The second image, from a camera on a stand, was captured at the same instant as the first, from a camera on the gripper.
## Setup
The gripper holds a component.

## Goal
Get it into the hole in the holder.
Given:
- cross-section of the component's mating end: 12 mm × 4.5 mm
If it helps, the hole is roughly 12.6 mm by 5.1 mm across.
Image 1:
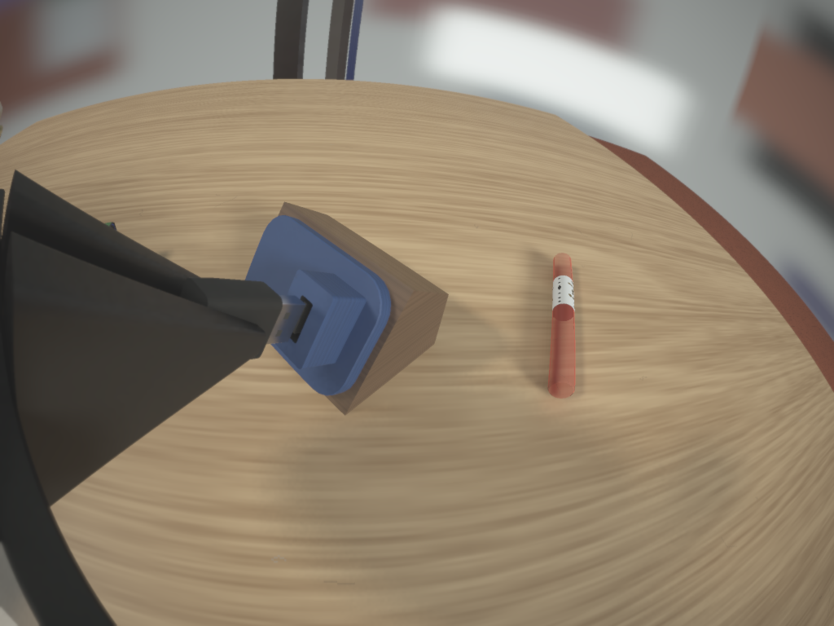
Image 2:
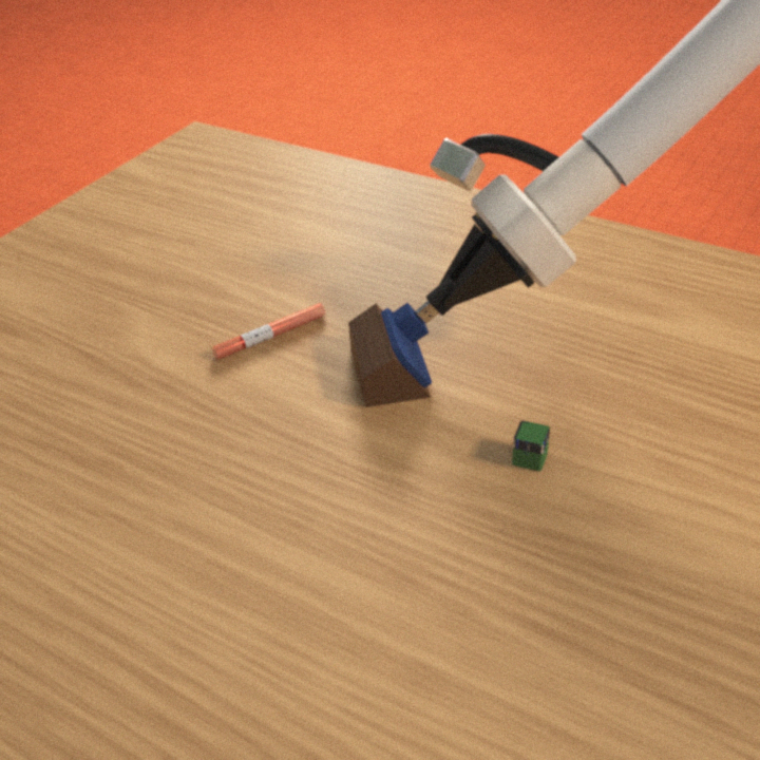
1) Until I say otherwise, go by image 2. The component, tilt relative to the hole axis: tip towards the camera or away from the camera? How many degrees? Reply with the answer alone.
Towards, 3°

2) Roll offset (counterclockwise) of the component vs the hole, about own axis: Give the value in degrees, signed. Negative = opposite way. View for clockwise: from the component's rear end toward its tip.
0

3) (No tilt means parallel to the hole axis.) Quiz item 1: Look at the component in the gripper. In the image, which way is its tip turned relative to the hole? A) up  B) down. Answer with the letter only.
B

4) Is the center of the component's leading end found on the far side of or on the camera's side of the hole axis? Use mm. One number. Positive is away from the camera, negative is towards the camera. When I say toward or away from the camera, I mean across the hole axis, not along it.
-1
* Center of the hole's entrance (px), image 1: (298, 319)
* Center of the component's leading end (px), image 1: (291, 318)
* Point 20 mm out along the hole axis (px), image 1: (237, 321)
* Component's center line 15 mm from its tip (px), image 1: (250, 320)
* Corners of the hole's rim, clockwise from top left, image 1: (302, 294), (313, 304), (295, 344), (285, 333)
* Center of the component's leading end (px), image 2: (420, 317)
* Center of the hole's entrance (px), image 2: (418, 317)
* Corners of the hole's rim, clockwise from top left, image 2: (412, 310), (422, 321), (423, 325), (414, 314)
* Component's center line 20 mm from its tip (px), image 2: (442, 299)
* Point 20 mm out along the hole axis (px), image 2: (441, 301)
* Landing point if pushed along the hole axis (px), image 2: (418, 318)
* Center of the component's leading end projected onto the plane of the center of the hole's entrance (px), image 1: (296, 318)

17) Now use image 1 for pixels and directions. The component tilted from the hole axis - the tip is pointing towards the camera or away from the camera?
Away

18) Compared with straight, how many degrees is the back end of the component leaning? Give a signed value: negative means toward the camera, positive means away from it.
-7°
